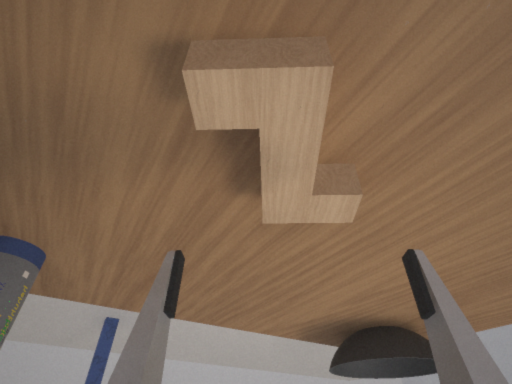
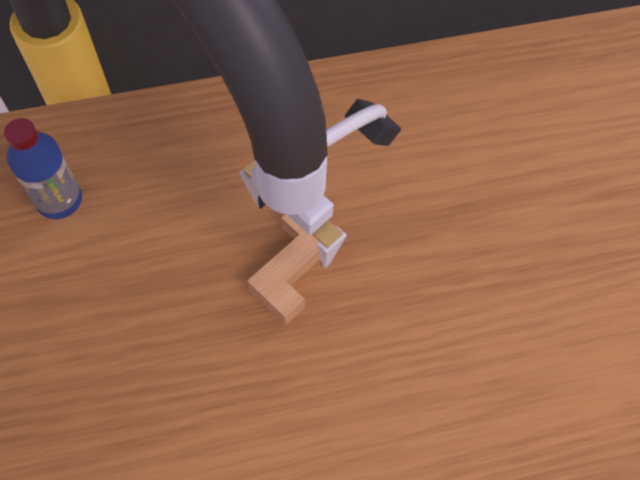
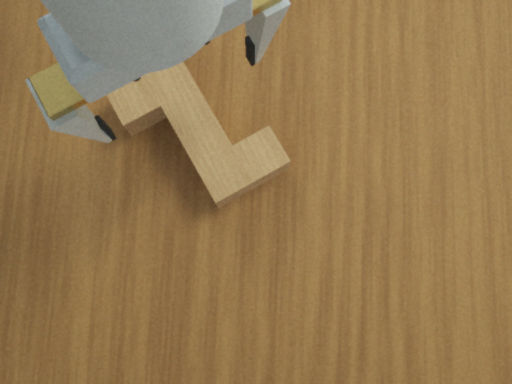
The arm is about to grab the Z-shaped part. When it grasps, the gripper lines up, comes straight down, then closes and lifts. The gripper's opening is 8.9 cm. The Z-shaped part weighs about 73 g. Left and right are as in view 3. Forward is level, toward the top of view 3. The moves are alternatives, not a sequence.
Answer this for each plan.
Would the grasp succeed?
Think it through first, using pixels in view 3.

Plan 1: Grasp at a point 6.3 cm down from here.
Open fingertips: (139, 159) and (249, 99)
Their height above the table: 1.3 cm
Way in: clear.
The fingers overlap it by 1.2 cm from their tips.
Width at the pads: 2.8 cm
Once gripped, the pads press on it head-on.
Weight: about 73 g
Center of mass: (198, 130), 0.2 cm horizontally from the middle of where it's gripped
The pads can hold that.
Answer: Yes.

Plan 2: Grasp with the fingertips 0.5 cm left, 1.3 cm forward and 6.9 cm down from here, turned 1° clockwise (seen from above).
Open fingertips: (133, 142) and (242, 86)
Their height above the table: 0.8 cm
Way in: clear.
The fingers overlap it by 1.8 cm from their tips.
Width at the pads: 2.8 cm
Once gripped, the pads press on it head-on.
Weight: about 73 g
Center of mass: (198, 130), 1.6 cm horizontally from the middle of where it's gripped
The pads can hold that.
Answer: Yes.

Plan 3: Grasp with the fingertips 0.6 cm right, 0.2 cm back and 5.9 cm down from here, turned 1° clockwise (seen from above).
Open fingertips: (145, 159) and (258, 101)
Their height above the table: 1.7 cm
Way in: clear.
The fingers overlap it by 0.8 cm from their tips.
Width at the pads: 2.8 cm
Once gripped, the pads press on it head-on.
Weight: about 73 g
Center of mass: (198, 130), 0.3 cm horizontally from the middle of where it's gripped
The pads can hold that.
Answer: Yes.

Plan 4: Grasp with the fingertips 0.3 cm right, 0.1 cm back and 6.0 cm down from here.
Open fingertips: (142, 159) and (254, 99)
Their height above the table: 1.7 cm
Way in: clear.
The fingers overlap it by 0.8 cm from their tips.
Width at the pads: 2.8 cm
Once gripped, the pads press on it head-on.
Weight: about 73 g
Center of mass: (198, 130), 0.1 cm horizontally from the middle of where it's gripped
The pads can hold that.
Answer: Yes.

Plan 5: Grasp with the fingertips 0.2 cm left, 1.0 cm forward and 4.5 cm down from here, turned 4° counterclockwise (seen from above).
Open fingertips: (132, 142) and (244, 73)
Their height above the table: 3.1 cm
Way in: clear.
Between the pads: nothing. They close 0.6 cm short of it.
Answer: No.

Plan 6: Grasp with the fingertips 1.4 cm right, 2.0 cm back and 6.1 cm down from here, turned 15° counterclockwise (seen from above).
Open fingertips: (167, 199) and (258, 112)
Their height above the table: 1.5 cm
Way in: clear.
The fingers overlap it by 1.0 cm from their tips.
Width at the pads: 3.1 cm
Once gripped, the pads press on it about 15° from head-on.
Weight: about 73 g
Center of mass: (198, 130), 2.2 cm horizontally from the middle of where it's gripped
The pads can hold that.
Answer: Yes.

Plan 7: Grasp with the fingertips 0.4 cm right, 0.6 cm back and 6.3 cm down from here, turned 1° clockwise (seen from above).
Open fingertips: (143, 166) and (255, 108)
Their height above the table: 1.4 cm
Way in: clear.
The fingers overlap it by 1.2 cm from their tips.
Width at the pads: 2.8 cm
Once gripped, the pads press on it head-on.
Weight: about 73 g
Center of mass: (198, 130), 0.5 cm horizontally from the middle of where it's gripped
The pads can hold that.
Answer: Yes.
